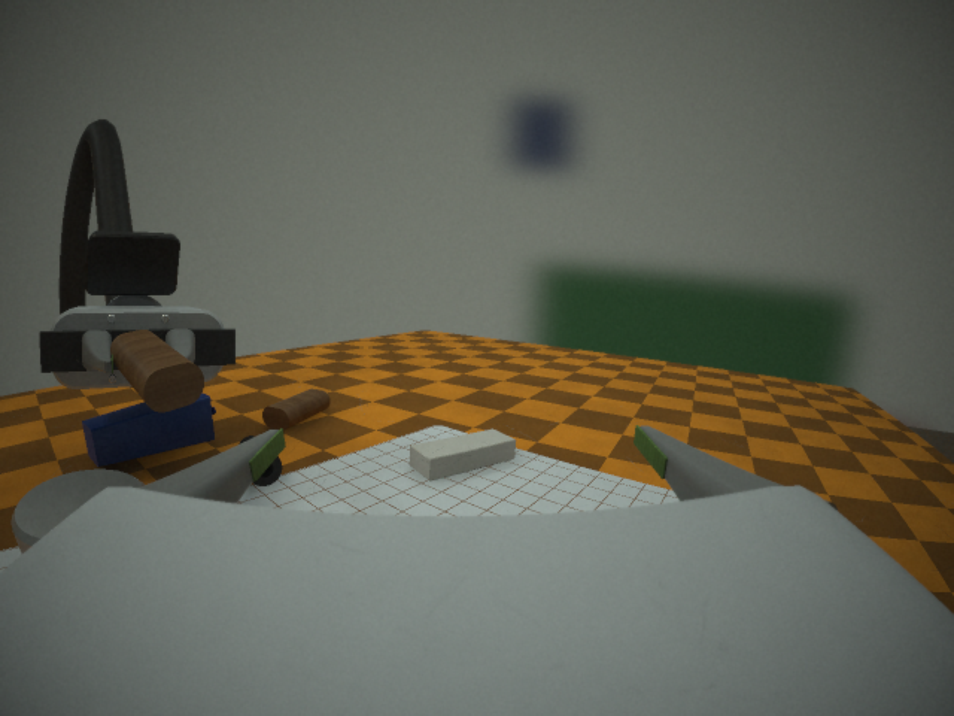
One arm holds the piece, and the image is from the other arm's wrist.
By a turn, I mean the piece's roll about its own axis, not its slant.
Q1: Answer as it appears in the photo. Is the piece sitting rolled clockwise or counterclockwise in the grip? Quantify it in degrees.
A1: counterclockwise, 7°
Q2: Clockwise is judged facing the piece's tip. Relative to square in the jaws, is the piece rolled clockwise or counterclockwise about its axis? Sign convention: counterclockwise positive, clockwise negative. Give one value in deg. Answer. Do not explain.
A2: 7
